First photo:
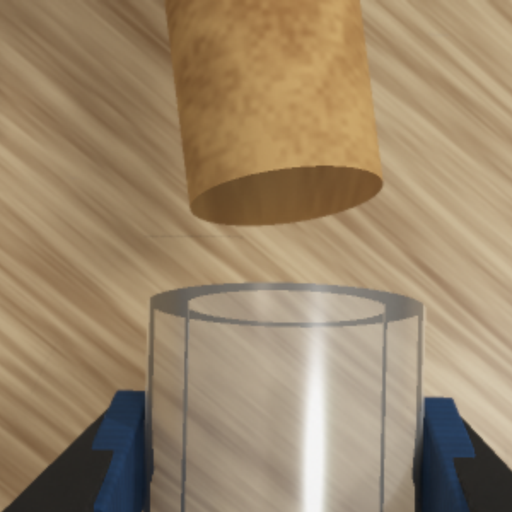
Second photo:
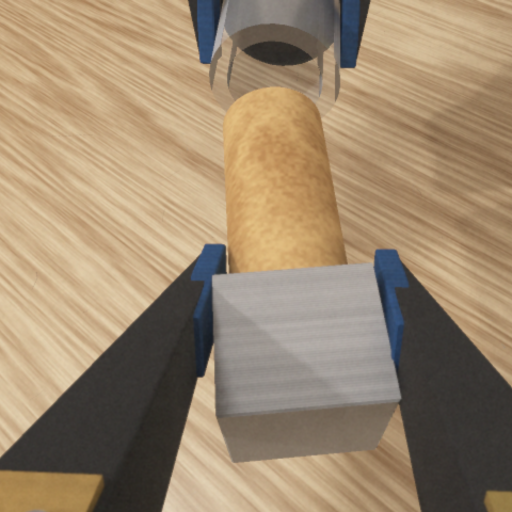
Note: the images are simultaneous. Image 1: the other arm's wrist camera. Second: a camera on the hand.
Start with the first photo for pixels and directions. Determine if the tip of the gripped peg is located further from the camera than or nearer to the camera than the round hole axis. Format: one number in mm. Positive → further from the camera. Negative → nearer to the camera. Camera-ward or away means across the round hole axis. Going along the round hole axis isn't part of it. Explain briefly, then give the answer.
The first photo: leading end at (286, 198), round hole at (286, 308)
The second photo: leading end at (272, 127), round hole at (274, 83)
Let g be the gap along the axis, d the offset away from the first photo's camera, and s the offset to the right in the first photo
s ≈ -0.4 mm
In the first photo it looks 17.6 mm out along the axis: 0.99 g - 0.16 d = 17.6
In the second photo it looks 13.3 mm out along the axis: 0.63 g + 0.78 d + 0.08 s = 13.3
Solving: g = 18.2 mm, d = 2.4 mm
So: 2.4
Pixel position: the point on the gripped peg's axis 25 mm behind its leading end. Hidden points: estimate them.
(267, 47)
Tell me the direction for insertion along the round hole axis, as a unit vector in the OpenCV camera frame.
[-0.02, 1.00, -0.02]
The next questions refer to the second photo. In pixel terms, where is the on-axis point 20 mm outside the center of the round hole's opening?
(270, 125)
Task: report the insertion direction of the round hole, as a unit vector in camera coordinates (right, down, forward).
[0.05, -0.84, 0.54]
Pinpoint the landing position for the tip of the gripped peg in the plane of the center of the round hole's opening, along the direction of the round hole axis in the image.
(276, 89)
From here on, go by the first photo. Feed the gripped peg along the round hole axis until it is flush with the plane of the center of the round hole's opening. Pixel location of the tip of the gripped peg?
(284, 310)
